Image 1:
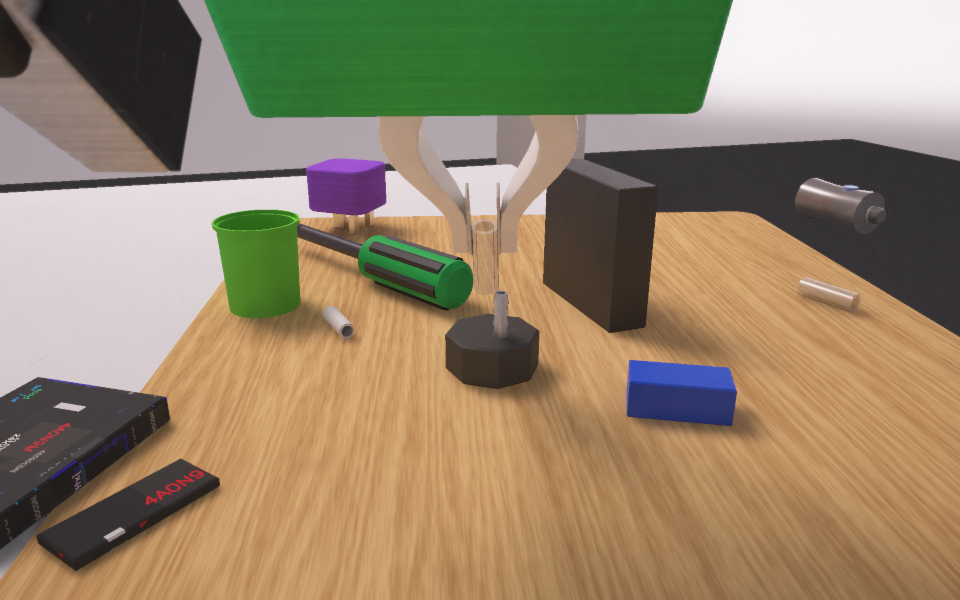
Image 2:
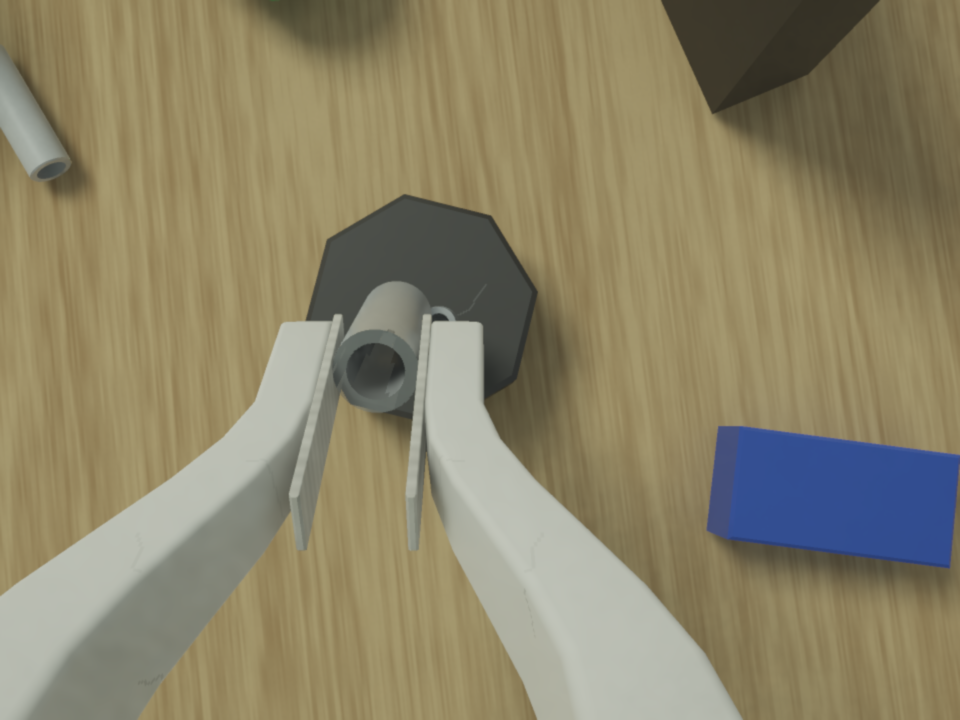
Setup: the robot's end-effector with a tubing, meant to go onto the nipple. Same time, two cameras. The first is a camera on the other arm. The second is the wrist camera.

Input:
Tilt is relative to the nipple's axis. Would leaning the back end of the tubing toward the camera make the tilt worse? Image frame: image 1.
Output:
Yes
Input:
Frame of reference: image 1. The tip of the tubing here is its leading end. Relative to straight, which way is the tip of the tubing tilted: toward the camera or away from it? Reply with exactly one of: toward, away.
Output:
away
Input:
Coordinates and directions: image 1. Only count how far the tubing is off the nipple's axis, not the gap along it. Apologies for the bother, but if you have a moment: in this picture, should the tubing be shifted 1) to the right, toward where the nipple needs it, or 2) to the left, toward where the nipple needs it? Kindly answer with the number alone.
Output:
1
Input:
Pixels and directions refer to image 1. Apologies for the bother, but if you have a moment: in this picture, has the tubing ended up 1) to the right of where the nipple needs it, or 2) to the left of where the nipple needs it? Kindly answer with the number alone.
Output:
2
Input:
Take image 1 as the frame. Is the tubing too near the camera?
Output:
No
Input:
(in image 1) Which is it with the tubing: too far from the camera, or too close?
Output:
Too far from the camera, 1.2 mm.
